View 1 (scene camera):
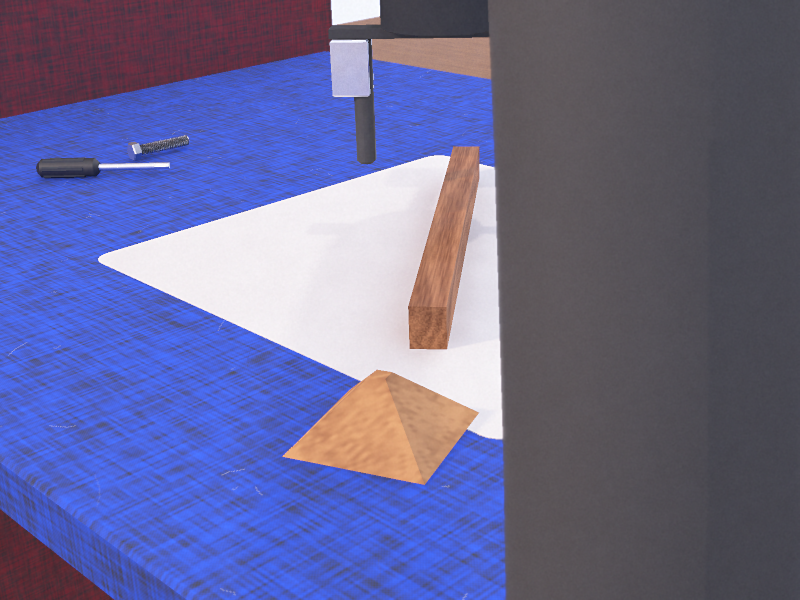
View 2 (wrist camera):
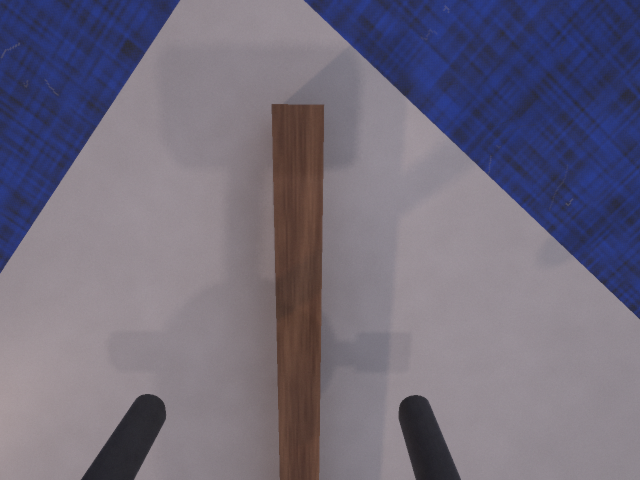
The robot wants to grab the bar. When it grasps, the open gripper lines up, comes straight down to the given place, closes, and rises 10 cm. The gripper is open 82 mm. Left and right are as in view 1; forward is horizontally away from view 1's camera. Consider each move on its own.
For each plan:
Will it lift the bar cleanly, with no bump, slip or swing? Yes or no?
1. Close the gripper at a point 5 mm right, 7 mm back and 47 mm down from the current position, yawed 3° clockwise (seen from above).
No
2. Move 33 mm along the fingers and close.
Yes
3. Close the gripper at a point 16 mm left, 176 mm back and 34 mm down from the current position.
No
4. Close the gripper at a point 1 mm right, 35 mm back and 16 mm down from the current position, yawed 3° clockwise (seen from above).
No
